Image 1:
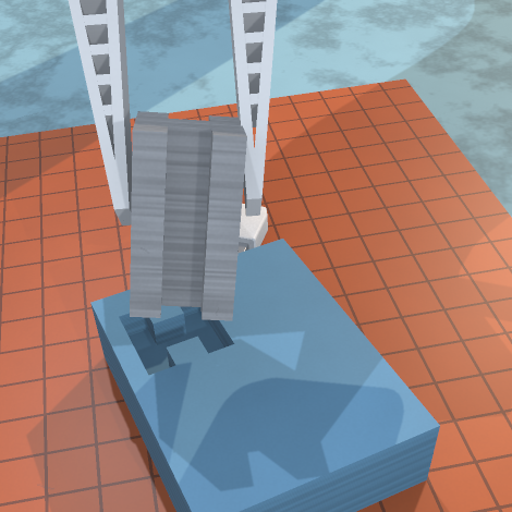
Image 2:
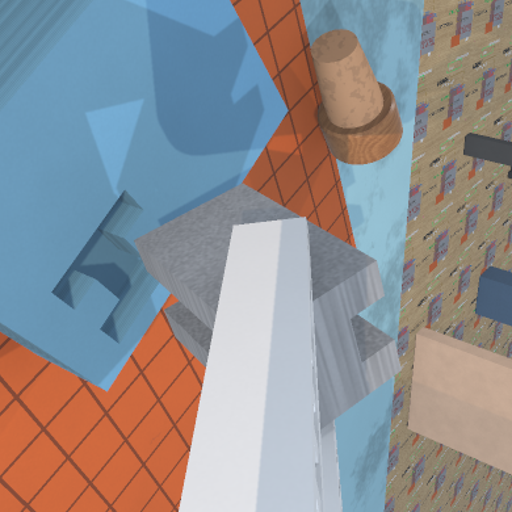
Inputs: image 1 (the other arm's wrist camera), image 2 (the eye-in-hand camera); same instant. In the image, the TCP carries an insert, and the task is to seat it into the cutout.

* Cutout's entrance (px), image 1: (175, 330)
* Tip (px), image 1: (181, 298)
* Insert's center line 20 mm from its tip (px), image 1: (184, 231)
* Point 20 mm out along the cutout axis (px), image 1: (168, 282)
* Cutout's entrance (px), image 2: (121, 269)
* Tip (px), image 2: (208, 260)
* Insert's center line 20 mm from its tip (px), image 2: (252, 294)
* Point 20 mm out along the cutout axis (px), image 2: (184, 294)
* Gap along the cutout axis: 21.1 mm
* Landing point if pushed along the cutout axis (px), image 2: (143, 236)
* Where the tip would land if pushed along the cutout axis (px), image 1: (187, 349)
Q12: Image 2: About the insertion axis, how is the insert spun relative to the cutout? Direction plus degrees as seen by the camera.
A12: CW 21°
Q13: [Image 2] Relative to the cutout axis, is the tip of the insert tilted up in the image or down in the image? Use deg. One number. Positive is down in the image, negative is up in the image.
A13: -11
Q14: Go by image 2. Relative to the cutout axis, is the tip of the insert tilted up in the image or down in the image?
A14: Up
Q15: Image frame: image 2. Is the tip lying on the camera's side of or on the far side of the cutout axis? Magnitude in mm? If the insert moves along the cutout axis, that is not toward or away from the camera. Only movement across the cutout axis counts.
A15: 2.2 mm to the far side
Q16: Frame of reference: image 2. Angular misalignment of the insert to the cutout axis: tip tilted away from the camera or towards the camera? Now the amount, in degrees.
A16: 19° away
